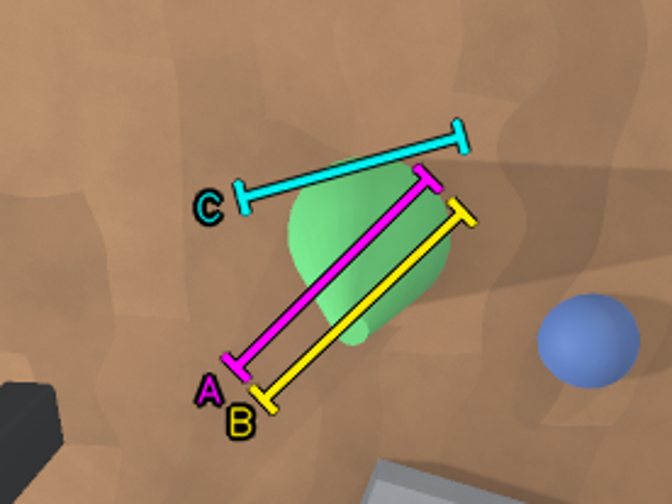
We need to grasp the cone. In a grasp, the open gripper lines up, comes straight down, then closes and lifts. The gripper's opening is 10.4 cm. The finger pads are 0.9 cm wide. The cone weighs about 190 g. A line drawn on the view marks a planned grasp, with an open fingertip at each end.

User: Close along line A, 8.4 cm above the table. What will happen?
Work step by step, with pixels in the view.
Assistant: Open fingertips: [236, 367] and [427, 178]
Way in: clear.
The fingers overlap it by 0.8 cm from their tips.
They meet a corner or a slope.
That's too steep for friction to hold.
Answer: It slips out as the fingers close.
